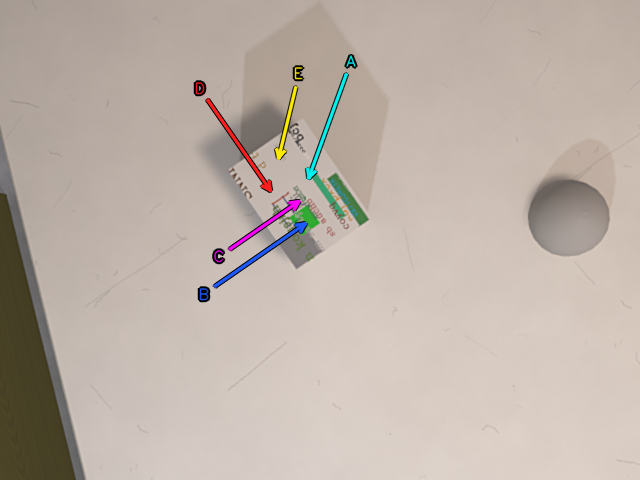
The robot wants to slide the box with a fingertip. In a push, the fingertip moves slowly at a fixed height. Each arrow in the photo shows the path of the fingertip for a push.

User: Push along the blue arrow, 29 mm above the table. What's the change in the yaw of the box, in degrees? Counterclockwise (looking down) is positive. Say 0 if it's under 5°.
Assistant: 15
